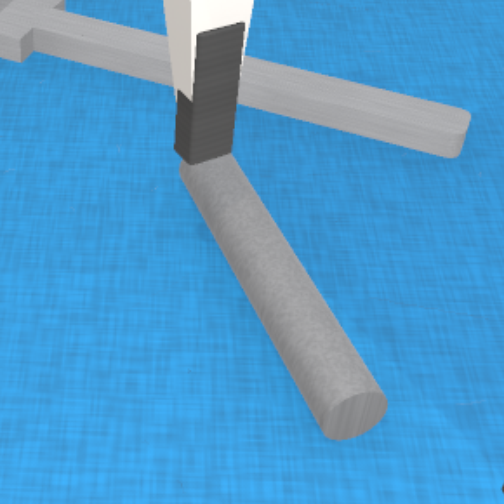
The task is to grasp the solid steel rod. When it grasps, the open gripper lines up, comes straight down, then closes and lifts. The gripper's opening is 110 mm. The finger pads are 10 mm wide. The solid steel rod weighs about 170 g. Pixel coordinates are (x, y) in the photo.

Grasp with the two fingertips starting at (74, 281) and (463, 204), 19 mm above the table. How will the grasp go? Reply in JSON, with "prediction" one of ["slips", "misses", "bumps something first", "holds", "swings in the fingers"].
{"prediction": "misses"}
